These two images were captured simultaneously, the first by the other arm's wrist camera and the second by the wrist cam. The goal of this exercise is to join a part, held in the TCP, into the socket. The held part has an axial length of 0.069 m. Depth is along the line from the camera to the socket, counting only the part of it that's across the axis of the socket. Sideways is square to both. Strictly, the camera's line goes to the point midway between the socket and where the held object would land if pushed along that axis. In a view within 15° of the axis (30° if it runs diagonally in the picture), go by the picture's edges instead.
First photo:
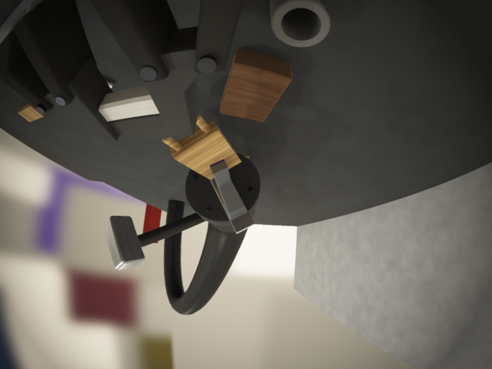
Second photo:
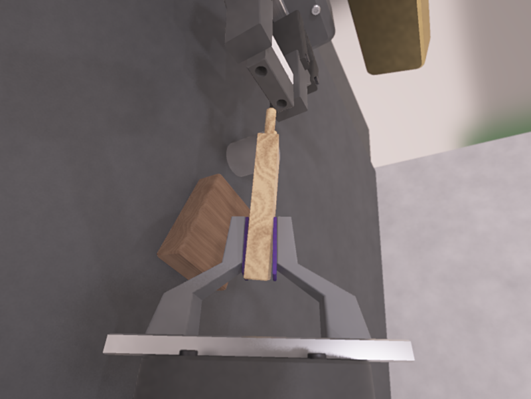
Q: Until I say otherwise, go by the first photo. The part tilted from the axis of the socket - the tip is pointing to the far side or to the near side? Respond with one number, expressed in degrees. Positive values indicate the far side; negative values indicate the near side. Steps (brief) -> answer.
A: Tip at (180, 127)
50 mm back along its center line: (215, 159)
If it were straight, that would be at (201, 172)
The difference has a component of 2.0 px to the far side
At about 1.26 px/mm, that's 2.0 / 1.26 = 1.6 mm
Its rear end leans asin(1.6 / 50) = 2° that way, so its tip points to the near side
So: -2

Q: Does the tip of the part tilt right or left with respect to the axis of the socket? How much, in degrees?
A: 15° left

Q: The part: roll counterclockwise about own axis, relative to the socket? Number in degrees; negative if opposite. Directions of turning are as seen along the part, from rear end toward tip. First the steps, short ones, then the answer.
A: Across its tip, its midline runs from (161, 140) to (199, 114)
Matched to the socket, that would run from (161, 131) to (201, 123)
So it's rolled about 27° clockwise
So: -27
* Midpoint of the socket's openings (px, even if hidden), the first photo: (151, 131)
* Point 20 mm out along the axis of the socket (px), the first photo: (166, 154)
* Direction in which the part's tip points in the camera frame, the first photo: [-0.20, -0.19, -0.96]
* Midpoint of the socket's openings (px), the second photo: (271, 88)
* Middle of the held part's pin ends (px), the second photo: (272, 121)
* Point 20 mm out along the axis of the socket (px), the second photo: (271, 123)
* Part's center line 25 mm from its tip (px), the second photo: (267, 173)
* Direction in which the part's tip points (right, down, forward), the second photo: [0.08, -0.97, 0.25]
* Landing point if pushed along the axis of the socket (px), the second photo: (272, 112)
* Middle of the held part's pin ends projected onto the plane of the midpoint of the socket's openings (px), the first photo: (176, 119)

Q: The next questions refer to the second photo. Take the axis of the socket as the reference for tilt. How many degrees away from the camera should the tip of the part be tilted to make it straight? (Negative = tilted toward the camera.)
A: 15°

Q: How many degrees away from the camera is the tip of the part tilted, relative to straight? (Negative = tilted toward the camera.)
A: -15°

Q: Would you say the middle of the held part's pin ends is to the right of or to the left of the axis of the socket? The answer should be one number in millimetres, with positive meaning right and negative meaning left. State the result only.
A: 0.3
